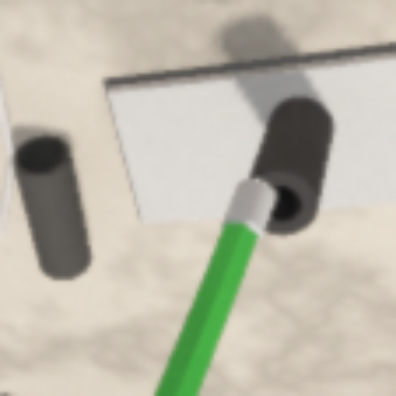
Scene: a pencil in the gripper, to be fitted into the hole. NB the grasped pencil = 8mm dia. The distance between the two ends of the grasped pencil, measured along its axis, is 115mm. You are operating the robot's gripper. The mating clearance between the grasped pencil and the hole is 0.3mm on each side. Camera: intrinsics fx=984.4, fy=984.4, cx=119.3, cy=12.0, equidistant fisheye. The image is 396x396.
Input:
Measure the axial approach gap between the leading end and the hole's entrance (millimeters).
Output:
11
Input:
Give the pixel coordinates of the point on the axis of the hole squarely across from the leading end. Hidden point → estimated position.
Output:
[272, 231]
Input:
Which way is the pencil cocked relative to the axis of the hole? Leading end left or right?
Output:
Right
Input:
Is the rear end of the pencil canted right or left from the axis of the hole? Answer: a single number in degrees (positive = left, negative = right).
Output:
3
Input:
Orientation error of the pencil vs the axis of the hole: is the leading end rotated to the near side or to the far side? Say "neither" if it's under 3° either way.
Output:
Near side
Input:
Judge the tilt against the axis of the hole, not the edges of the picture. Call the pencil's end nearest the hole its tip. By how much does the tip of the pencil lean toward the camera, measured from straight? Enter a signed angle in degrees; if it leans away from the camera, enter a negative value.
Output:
22°
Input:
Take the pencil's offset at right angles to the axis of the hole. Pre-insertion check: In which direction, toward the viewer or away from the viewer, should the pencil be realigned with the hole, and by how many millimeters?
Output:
Away from the viewer, 9 mm
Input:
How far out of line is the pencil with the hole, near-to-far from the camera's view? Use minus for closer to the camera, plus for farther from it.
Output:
-9 mm
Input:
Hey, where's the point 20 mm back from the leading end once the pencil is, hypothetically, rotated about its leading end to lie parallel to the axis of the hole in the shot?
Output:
[238, 244]
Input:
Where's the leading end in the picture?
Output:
[257, 188]
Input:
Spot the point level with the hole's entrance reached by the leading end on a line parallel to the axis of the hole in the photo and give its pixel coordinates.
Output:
[265, 162]
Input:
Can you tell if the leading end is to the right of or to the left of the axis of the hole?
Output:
Left
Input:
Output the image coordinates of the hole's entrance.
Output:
[280, 204]
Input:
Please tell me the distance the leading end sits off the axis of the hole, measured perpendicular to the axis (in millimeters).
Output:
10
